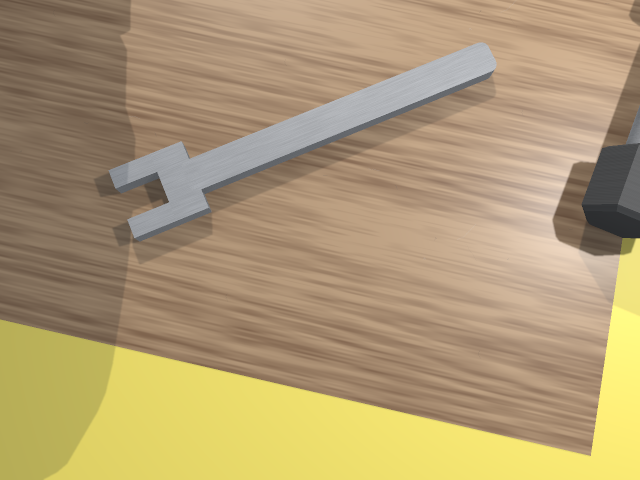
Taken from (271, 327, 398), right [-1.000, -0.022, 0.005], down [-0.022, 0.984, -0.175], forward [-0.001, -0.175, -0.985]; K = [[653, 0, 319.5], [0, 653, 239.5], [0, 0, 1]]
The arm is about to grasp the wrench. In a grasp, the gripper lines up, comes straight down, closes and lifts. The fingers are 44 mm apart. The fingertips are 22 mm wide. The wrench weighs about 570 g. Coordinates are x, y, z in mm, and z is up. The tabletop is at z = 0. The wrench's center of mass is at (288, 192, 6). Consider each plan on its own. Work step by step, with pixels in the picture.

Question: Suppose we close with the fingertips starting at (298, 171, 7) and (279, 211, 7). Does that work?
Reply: Open fingertips: (280, 104) and (308, 166)
Their height above the table: 7 mm
Way in: clear.
The fingers overlap it by 5 mm from their tips.
Width at the pads: 20 mm
Once gripped, the pads press on it head-on.
Weight: about 570 g
Center of mass: (294, 137), 1 mm horizontally from the middle of where it's gripped
The pads can hold that.
Answer: Yes.

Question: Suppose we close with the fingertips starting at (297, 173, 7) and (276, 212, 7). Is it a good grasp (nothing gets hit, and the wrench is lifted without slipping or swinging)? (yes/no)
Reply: Open fingertips: (280, 107) and (312, 167)
Their height above the table: 7 mm
Way in: clear.
The fingers overlap it by 5 mm from their tips.
Width at the pads: 22 mm
Once gripped, the pads press on it head-on.
Weight: about 570 g
Center of mass: (294, 137), 1 mm horizontally from the middle of where it's gripped
The pads can hold that.
Answer: yes

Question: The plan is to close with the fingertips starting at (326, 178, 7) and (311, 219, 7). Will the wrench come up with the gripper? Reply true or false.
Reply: Open fingertips: (234, 114) and (256, 178)
Their height above the table: 7 mm
Way in: clear.
The fingers overlap it by 5 mm from their tips.
Width at the pads: 20 mm
Once gripped, the pads press on it head-on.
Weight: about 570 g
Center of mass: (294, 137), 31 mm horizontally from the middle of where it's gripped
The pads can hold that.
Answer: true
